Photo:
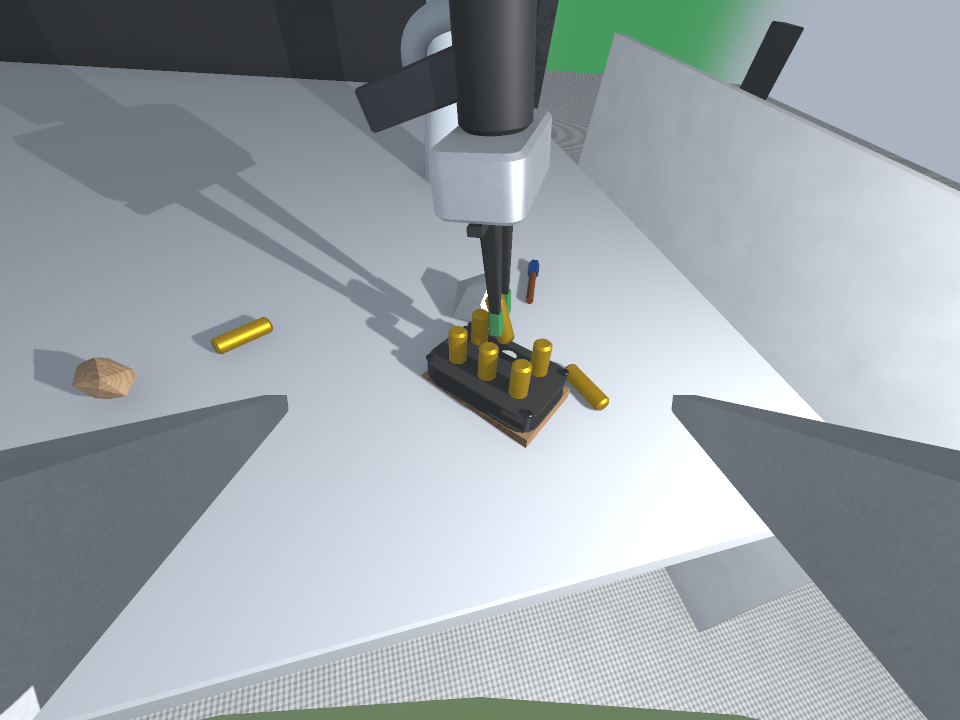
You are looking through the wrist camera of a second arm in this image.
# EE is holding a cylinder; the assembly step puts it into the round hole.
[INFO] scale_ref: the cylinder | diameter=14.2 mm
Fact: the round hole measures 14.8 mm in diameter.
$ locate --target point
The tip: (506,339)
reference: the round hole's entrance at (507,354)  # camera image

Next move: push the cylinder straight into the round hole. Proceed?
Not yet. Swing the cylinder's tail end 15 degrees right and 9 degrees away from the camera, pivoting on its tip. Shift the cylinder 3 mm right and 3 mm toward the camera. Then push it straight in.
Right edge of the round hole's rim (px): (516,355)
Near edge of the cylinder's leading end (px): (505,343)
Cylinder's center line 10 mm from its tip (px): (503,330)
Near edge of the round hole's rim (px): (507,360)
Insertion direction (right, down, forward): [-0.05, 0.73, 0.68]
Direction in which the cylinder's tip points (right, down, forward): [0.24, 0.63, 0.74]
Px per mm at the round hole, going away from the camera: 0.8
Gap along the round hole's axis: 14 mm
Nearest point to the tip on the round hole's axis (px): (509,341)
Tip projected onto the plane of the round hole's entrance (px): (504,351)
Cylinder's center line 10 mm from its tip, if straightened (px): (507,329)
